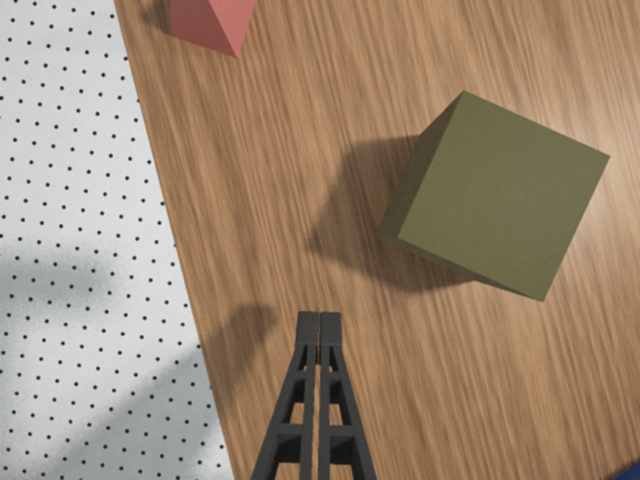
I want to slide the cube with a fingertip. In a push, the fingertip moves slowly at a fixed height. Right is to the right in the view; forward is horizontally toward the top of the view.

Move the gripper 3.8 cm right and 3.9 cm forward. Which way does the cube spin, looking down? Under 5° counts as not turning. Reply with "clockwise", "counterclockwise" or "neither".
clockwise

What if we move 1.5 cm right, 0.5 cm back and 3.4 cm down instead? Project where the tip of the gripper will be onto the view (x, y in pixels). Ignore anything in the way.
(351, 313)

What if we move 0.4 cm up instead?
(319, 325)

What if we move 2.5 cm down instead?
(319, 308)

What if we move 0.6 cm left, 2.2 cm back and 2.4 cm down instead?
(306, 358)

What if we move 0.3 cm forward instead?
(318, 314)

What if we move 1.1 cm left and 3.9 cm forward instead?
(288, 218)
